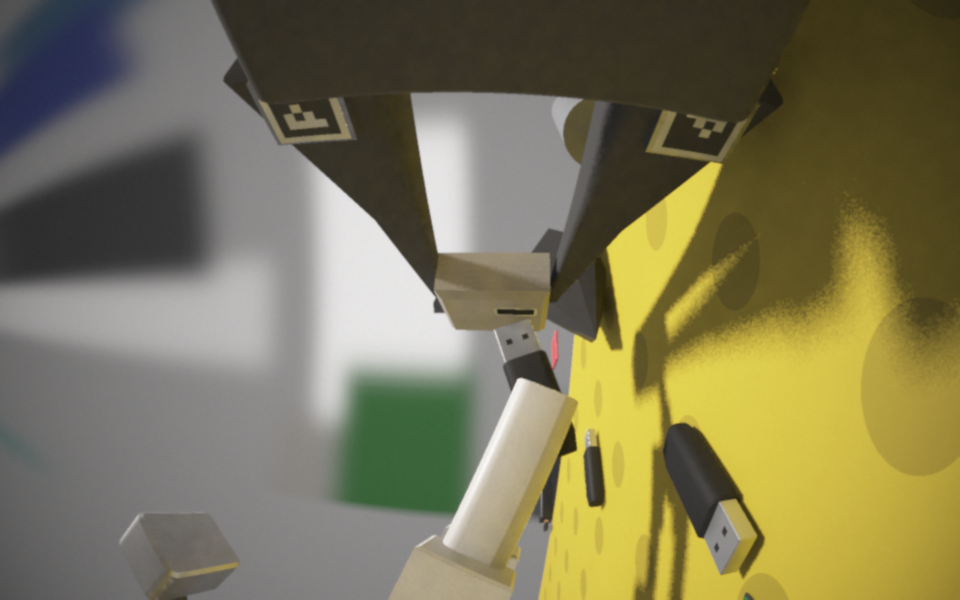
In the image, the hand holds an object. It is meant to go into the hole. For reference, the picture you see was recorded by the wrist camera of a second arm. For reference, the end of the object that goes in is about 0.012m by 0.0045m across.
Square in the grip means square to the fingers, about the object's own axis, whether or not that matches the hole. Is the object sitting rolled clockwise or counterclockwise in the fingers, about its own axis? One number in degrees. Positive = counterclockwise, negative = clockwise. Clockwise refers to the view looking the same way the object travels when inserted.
-1
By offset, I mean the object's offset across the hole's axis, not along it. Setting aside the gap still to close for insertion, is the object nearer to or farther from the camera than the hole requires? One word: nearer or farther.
nearer
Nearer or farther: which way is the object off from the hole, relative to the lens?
Nearer
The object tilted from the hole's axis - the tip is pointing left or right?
Left
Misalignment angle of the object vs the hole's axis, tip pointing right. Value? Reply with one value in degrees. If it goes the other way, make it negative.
-20
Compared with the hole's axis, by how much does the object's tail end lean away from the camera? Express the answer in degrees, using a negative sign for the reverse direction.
-5
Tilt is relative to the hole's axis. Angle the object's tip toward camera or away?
toward
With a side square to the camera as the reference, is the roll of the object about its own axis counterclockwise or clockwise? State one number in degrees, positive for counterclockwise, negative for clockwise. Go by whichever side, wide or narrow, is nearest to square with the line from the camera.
-4
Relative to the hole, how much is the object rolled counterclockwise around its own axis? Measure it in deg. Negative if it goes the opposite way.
2
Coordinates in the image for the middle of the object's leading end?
(512, 326)
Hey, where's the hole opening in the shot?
(515, 311)
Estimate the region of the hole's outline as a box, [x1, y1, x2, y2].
[496, 308, 534, 314]
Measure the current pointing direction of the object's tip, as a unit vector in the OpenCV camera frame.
[-0.28, -0.84, 0.47]
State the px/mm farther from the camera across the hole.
1.1
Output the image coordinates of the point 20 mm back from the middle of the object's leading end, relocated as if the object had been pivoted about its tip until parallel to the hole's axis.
(509, 386)
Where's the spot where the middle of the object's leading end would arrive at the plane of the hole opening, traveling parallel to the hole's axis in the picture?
(512, 307)
